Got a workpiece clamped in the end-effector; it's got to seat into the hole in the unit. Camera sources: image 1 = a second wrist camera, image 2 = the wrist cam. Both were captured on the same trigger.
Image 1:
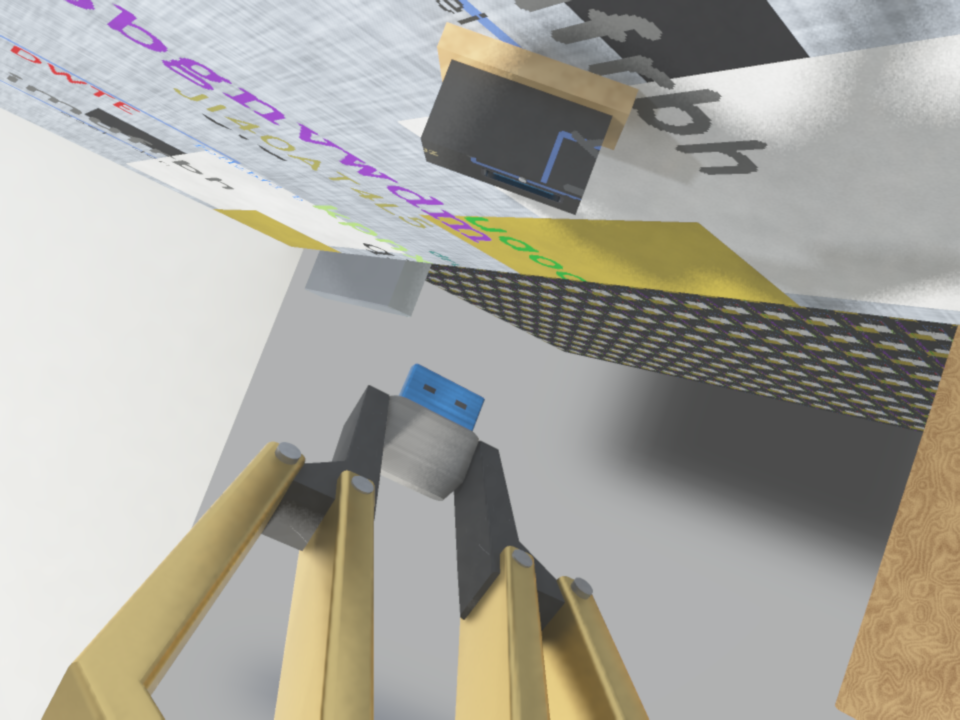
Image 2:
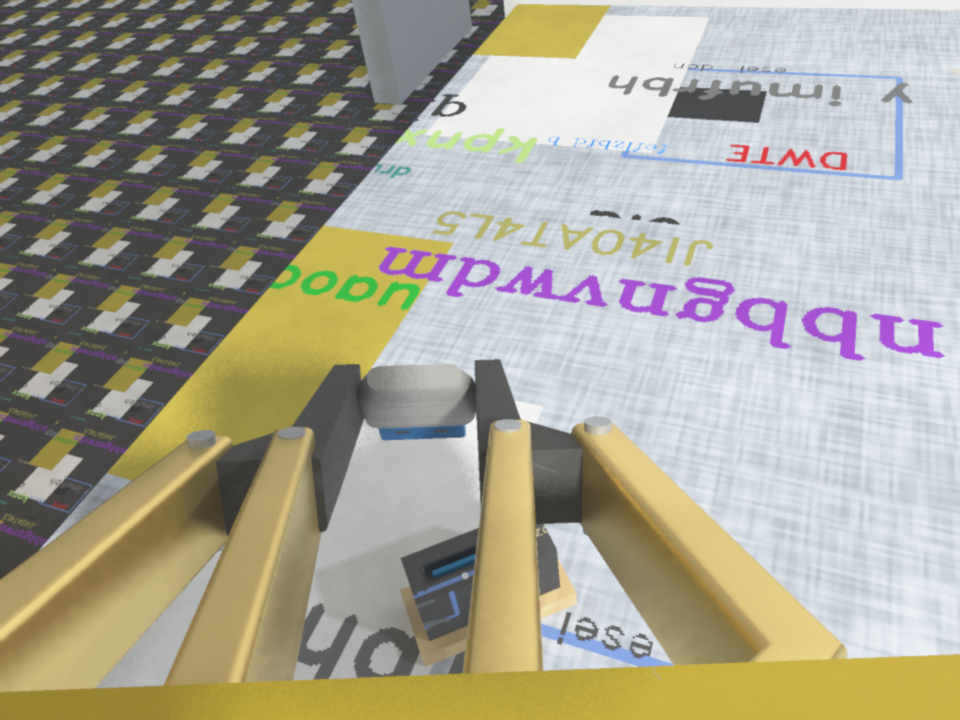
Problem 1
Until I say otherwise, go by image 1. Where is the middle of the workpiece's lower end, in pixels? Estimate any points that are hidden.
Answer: [448, 382]
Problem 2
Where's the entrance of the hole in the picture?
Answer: [522, 185]
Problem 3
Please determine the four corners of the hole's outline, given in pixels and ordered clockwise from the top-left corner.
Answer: [483, 168], [561, 196], [559, 202], [484, 175]
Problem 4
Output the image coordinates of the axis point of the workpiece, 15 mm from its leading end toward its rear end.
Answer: [427, 434]
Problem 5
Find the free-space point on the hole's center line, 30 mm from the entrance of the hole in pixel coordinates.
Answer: [481, 292]
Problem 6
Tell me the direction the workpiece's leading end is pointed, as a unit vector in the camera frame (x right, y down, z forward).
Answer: [0.34, -0.86, 0.39]
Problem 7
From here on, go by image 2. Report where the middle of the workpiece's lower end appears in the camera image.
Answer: [423, 430]
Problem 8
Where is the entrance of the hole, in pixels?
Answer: [459, 561]
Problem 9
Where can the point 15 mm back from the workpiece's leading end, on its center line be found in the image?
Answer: [418, 404]
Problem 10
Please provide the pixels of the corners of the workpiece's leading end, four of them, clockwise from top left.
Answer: [381, 423], [465, 420], [466, 437], [380, 440]
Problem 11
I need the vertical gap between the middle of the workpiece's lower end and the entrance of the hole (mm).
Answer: 55
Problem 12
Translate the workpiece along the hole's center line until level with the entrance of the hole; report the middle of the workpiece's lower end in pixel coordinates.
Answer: [454, 550]
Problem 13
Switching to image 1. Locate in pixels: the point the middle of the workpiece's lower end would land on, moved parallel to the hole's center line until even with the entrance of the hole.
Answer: [521, 190]
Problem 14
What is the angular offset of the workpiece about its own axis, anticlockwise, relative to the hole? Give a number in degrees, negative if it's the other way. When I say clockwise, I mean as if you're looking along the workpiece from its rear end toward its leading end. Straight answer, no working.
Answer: -19
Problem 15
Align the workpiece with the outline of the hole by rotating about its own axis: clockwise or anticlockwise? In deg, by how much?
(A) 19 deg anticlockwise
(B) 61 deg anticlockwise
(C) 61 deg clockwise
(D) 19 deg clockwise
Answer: A
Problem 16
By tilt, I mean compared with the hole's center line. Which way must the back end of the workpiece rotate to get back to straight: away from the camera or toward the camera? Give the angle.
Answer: Away from the camera, 18°
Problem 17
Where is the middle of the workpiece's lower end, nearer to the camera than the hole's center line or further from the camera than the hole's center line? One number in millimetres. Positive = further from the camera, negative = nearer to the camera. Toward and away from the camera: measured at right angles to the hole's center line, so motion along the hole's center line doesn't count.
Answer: 4
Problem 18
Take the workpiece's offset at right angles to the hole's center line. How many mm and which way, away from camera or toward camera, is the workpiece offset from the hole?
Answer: 4 mm away from the camera.
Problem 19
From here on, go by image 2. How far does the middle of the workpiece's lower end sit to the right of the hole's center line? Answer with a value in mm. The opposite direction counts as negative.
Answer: 0
